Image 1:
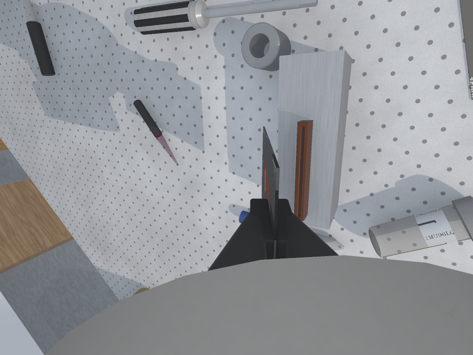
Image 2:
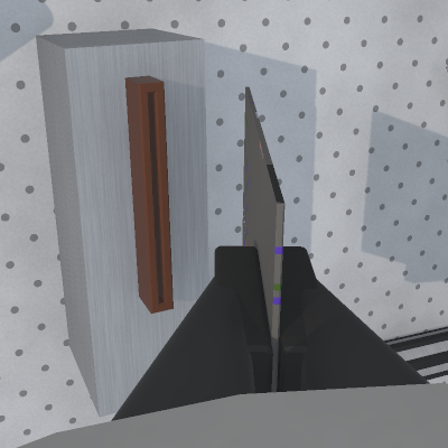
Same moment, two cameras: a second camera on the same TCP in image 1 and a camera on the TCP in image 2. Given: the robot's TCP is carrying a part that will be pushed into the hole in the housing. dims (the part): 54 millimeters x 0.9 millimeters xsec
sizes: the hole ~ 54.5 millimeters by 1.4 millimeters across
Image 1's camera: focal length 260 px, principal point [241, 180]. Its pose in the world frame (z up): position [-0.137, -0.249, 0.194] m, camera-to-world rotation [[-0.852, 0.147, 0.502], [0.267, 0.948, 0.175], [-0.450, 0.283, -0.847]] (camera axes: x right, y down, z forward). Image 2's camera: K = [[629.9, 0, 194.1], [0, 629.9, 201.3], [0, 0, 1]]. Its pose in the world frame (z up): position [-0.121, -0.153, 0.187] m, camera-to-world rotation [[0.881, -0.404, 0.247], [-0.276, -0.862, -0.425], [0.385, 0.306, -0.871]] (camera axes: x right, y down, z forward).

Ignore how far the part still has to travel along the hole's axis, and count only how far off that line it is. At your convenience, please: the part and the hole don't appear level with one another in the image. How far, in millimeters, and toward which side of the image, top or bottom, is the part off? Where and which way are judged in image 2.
Toward the top, 1 mm

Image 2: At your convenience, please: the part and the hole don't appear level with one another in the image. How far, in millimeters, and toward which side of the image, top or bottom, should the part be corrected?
Toward the bottom, 1 mm

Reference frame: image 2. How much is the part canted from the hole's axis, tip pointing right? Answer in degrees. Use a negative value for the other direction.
25

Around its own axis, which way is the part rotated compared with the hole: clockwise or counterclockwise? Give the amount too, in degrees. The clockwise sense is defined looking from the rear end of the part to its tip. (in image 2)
1° clockwise

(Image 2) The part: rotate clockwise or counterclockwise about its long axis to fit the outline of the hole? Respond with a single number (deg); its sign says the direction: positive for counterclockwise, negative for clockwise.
1
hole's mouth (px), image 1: [300, 174]
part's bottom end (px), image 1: [262, 171]
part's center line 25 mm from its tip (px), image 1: [264, 185]
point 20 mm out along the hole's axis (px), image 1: [290, 184]
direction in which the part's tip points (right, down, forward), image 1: [0.04, -0.32, 0.95]
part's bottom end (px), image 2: [245, 193]
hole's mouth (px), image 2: [157, 205]
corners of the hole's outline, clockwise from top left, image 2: [149, 98], [155, 97], [164, 299], [159, 301]
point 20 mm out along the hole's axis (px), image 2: [188, 233]
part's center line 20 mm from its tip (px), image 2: [248, 221]
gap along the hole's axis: 2 mm
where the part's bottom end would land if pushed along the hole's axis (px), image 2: [241, 191]
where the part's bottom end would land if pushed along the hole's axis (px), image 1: [264, 170]
